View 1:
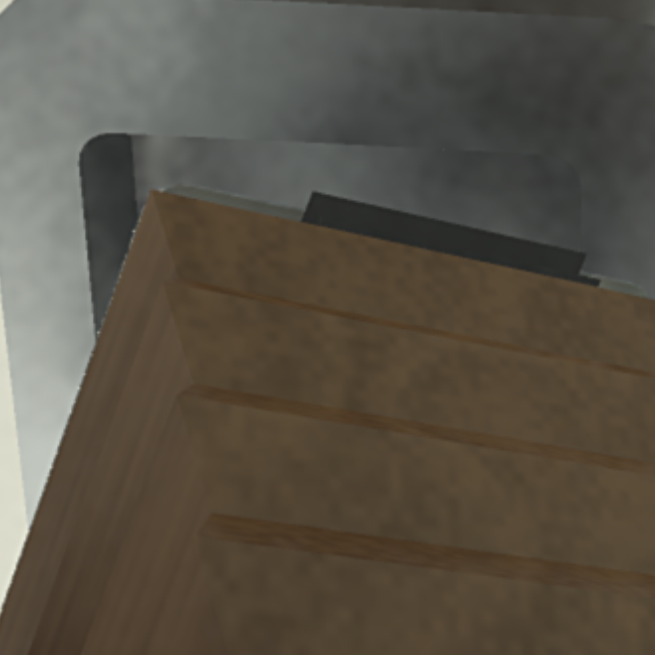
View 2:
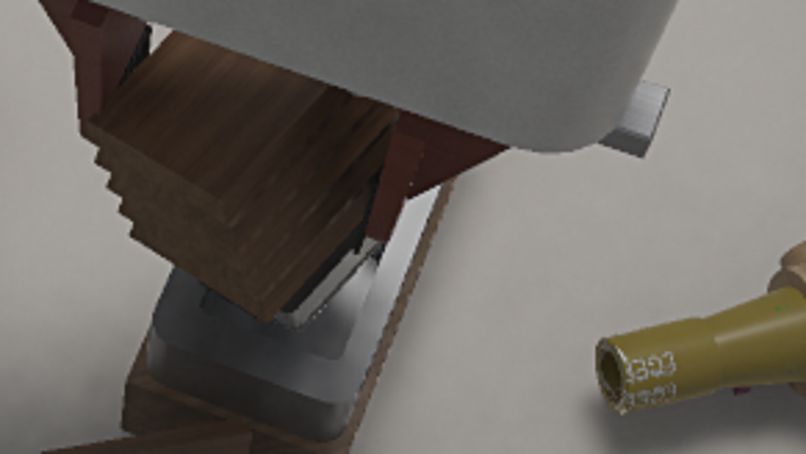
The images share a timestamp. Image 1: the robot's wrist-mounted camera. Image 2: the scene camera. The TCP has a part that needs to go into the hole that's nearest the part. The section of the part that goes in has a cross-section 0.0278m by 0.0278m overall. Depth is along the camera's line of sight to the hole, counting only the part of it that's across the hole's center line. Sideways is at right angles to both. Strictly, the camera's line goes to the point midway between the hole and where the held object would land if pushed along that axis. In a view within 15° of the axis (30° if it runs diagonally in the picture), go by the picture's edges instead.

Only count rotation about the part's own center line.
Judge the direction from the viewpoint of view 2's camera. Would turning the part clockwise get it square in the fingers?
no
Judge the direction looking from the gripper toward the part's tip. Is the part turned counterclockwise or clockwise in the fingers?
clockwise
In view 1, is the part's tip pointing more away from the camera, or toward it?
away
